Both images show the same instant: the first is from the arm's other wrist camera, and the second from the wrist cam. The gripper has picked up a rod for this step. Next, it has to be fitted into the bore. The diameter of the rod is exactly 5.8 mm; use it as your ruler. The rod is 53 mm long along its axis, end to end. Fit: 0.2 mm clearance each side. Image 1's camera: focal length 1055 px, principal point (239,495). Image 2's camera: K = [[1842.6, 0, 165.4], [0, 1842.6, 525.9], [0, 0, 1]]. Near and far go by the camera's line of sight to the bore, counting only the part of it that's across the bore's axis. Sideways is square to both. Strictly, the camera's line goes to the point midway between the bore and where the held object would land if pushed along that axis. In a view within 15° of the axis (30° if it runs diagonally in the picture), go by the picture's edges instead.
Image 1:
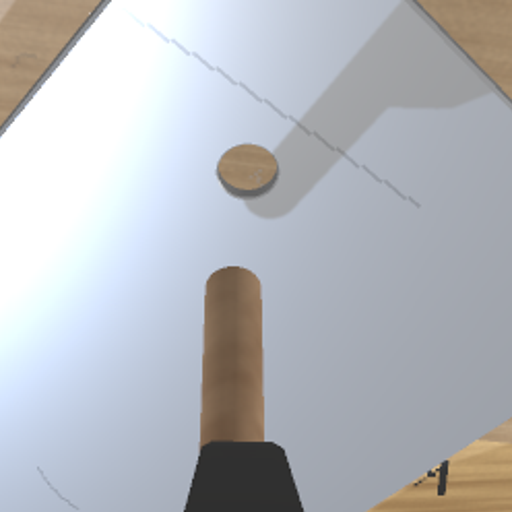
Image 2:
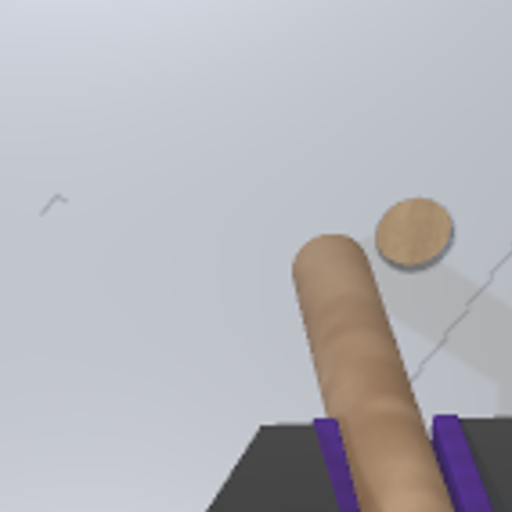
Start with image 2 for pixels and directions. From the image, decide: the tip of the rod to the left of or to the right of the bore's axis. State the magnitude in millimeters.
left, 6.9 mm

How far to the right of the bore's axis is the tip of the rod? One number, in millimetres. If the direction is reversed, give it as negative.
-6.9

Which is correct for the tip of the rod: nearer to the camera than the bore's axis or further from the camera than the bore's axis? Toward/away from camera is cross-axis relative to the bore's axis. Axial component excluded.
nearer

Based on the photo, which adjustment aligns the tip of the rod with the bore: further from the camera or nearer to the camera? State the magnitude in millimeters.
further, 3.8 mm
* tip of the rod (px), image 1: (233,289)
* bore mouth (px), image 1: (247,172)
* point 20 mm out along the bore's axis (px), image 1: (248,294)
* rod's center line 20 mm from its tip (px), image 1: (232,427)
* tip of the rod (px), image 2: (330,269)
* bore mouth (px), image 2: (415,236)
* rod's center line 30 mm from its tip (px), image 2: (386,461)
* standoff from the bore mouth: 9.2 mm
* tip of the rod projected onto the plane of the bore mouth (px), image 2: (317,224)
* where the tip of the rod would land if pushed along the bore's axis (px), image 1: (233,236)
